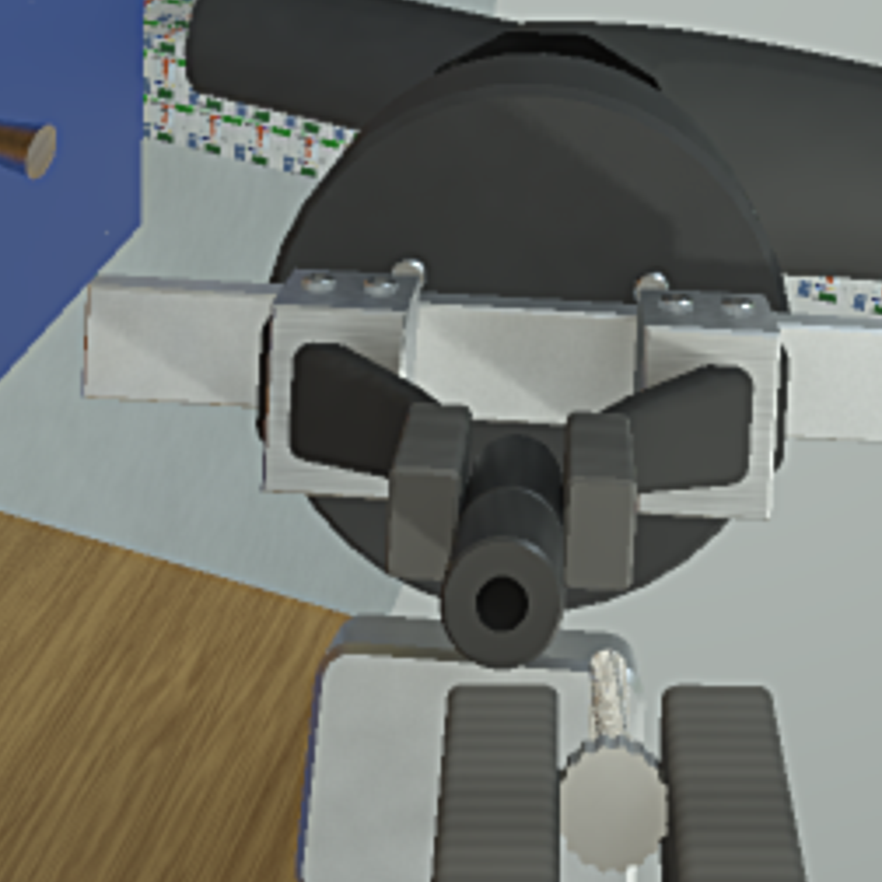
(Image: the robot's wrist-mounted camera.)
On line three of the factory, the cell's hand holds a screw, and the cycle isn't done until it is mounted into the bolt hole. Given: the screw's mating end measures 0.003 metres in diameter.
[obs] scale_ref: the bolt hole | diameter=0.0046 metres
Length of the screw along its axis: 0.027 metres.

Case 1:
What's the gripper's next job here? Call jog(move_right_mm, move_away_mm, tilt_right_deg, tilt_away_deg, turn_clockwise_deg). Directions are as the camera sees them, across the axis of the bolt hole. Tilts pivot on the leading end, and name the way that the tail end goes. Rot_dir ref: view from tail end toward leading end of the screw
jog(-8.8, -1.8, 1, 1, 0)
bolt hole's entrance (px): (501, 603)
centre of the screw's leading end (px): (607, 668)
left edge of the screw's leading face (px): (589, 668)
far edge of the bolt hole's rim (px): (501, 632)
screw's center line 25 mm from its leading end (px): (611, 795)
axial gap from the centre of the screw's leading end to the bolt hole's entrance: 10.4 mm
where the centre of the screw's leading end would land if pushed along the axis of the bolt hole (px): (603, 626)
